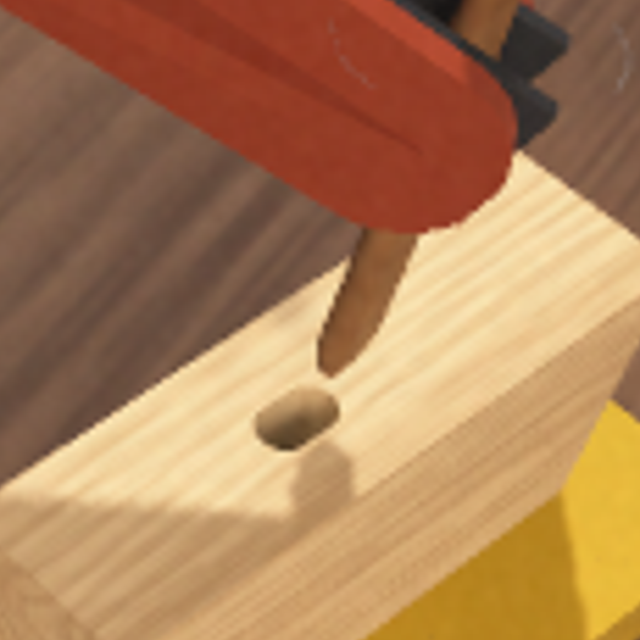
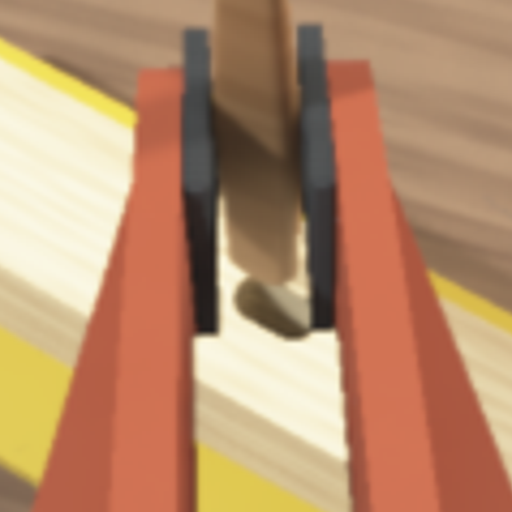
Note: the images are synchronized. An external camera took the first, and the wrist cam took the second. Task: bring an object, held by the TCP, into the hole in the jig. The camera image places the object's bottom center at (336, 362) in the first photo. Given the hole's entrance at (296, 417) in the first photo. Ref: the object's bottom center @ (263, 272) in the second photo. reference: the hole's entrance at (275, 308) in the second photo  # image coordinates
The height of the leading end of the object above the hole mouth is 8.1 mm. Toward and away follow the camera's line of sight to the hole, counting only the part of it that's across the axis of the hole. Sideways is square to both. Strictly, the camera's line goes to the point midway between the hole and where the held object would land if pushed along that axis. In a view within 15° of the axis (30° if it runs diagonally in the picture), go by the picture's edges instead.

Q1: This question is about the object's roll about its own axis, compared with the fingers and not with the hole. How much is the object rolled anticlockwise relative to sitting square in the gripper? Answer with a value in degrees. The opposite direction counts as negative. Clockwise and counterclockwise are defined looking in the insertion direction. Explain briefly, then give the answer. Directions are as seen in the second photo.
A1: Across its bottom, its midline runs from (243, 264) to (283, 281)
Square in the fingers, that would run from (241, 273) to (285, 271)
So it's rolled about 26° clockwise
So: -26
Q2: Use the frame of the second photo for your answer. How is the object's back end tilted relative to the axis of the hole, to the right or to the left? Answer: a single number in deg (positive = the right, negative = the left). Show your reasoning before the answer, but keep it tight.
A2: Bottom at (263, 272)
50 mm back along its center line: (254, 74)
If it were straight, that would be at (280, 86)
The difference has a component of 26.8 px to the left
At about 12.21 px/mm, that's 26.8 / 12.21 = 2.2 mm
Its back end leans asin(2.2 / 50) = 3° that way, so its bottom points to the right
So: -3
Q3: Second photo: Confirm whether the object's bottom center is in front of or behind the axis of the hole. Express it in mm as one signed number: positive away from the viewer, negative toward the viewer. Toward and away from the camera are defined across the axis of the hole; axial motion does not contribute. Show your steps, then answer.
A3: The second photo: bottom at (263, 272), hole at (275, 308)
The first photo: bottom at (336, 362), hole at (296, 417)
Let g be the gap along the axis, d the offset away from the second photo's camera, and s the offset to the right in the second photo
s ≈ -1.8 mm
In the second photo it looks 3.9 mm out along the axis: 0.29 g + 0.96 d + 0.02 s = 3.9
In the first photo it looks 6.8 mm out along the axis: 0.68 g - 0.04 d - 0.74 s = 6.8
Solving: g = 8.1 mm, d = 1.6 mm
So: 1.6
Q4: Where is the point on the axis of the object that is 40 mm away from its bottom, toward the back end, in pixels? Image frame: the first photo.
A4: (459, 72)
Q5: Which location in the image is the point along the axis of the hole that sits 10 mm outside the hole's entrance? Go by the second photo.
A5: (278, 283)
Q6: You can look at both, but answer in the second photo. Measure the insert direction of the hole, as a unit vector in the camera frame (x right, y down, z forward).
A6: [-0.04, 0.38, 0.92]
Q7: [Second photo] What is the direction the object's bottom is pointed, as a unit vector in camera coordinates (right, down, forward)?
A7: [0.00, 0.40, 0.91]
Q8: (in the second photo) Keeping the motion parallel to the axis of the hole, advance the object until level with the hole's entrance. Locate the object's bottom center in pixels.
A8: (261, 293)
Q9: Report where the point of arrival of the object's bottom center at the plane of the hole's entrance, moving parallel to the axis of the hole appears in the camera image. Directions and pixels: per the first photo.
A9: (317, 412)
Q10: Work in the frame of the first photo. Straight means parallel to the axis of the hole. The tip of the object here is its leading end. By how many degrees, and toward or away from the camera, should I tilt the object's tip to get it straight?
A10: 2 degrees, away from the camera.
